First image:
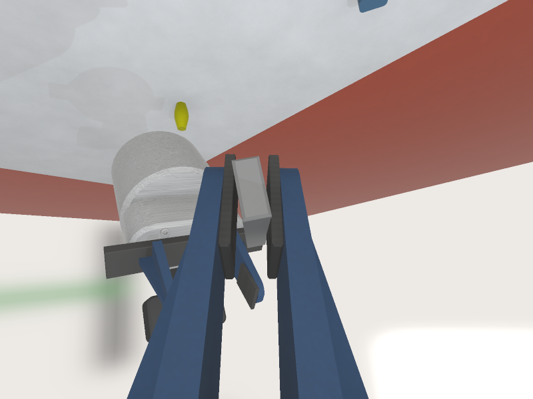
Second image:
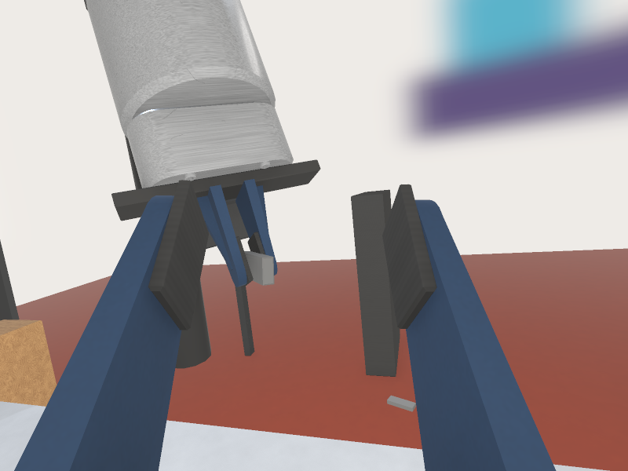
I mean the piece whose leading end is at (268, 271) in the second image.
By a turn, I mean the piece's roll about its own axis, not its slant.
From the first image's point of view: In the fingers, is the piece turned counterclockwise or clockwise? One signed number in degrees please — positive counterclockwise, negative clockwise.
11
